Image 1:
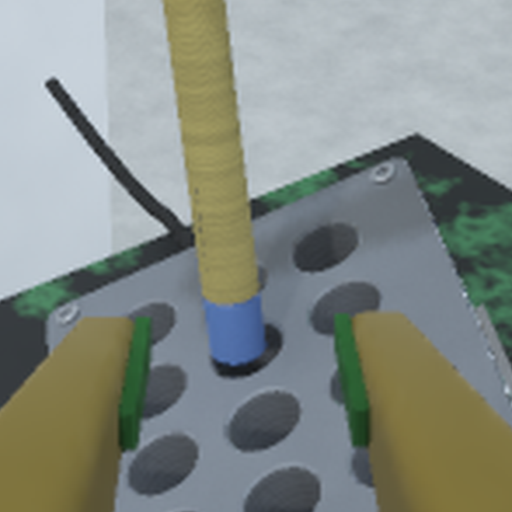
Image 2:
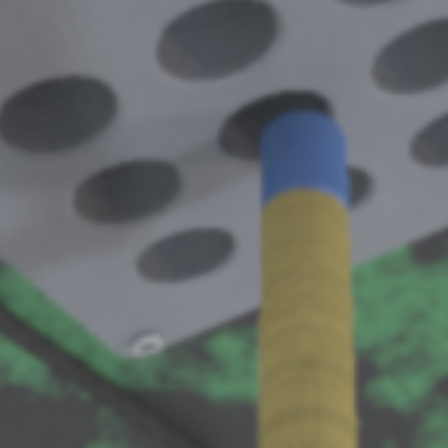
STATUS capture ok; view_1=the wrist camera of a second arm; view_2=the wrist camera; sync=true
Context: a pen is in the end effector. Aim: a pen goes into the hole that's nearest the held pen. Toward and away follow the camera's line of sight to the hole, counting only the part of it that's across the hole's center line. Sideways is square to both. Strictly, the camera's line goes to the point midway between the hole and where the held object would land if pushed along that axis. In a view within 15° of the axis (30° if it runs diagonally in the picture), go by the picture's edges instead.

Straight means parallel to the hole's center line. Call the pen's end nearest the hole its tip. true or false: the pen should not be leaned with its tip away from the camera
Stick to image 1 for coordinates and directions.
false

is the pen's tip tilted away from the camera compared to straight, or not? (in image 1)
no

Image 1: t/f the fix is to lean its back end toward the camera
true

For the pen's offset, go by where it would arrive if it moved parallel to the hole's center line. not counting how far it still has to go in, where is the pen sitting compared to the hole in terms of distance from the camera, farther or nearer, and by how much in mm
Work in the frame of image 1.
nearer, 2 mm

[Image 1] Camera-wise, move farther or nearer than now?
Farther

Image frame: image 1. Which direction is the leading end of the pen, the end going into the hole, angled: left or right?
left

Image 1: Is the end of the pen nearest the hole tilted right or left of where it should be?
left

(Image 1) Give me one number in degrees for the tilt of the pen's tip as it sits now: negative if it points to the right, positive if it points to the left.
+20°

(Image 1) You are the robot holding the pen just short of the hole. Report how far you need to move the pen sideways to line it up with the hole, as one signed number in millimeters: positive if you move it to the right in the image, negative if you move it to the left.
+2 mm

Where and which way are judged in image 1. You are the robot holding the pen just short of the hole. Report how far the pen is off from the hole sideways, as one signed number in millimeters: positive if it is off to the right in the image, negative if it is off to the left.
-2 mm

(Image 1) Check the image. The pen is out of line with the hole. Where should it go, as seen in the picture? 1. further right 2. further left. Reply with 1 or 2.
1
